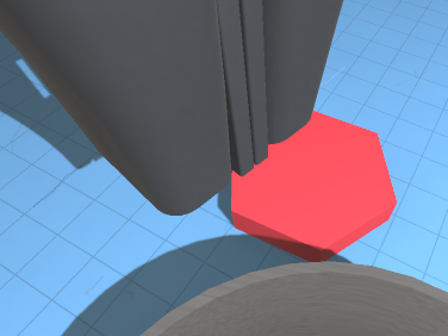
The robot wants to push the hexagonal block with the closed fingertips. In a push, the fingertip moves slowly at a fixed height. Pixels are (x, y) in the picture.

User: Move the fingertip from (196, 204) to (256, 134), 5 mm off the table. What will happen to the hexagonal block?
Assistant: It slides, and turns clockwise by about 25° (seen from above).
